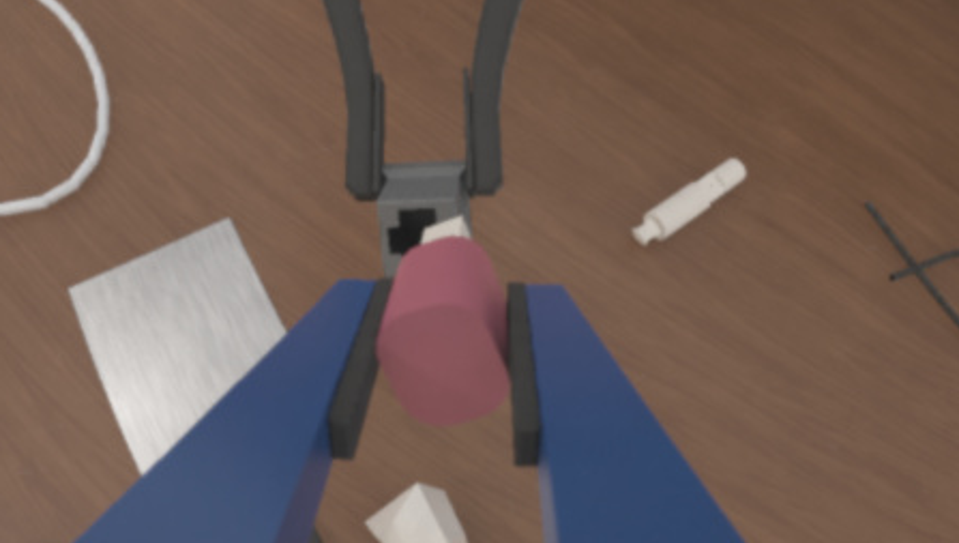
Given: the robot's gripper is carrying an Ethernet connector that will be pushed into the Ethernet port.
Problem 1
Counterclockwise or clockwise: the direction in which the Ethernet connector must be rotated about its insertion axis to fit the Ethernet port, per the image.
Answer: clockwise

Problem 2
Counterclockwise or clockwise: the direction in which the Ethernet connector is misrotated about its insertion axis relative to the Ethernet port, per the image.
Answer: counterclockwise

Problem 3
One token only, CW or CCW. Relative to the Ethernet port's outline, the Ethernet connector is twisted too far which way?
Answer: CCW

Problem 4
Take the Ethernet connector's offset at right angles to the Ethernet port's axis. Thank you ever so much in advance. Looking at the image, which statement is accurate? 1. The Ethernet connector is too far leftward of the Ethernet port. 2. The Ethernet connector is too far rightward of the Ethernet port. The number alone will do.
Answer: 2

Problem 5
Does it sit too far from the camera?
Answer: No.
